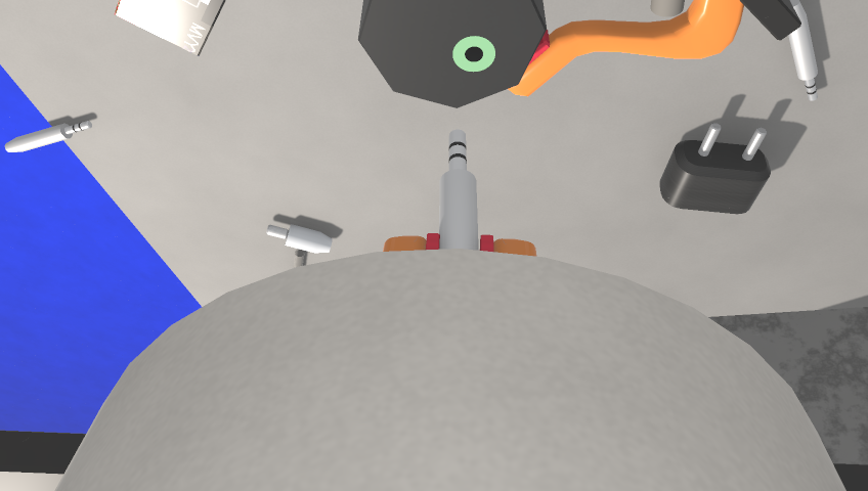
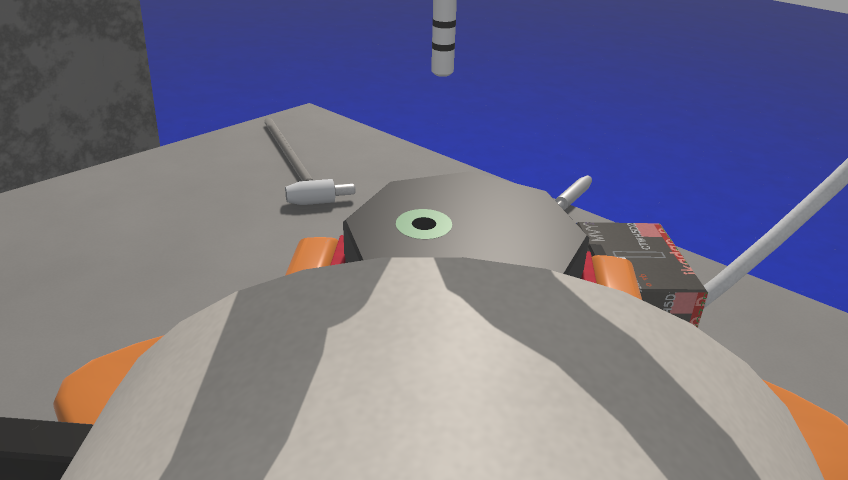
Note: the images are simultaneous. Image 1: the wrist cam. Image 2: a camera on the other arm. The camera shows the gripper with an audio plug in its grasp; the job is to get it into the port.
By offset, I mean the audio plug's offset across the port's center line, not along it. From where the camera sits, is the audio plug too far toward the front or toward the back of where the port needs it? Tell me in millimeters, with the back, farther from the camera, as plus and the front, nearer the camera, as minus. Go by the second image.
+3.5 mm
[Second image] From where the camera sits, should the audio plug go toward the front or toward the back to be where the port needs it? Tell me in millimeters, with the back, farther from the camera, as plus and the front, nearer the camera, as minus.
-3.5 mm
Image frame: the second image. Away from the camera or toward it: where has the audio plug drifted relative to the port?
Away from it
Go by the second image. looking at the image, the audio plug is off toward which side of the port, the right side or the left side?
the right side
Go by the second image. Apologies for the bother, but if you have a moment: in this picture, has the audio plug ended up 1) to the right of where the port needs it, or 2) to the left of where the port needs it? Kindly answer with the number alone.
1
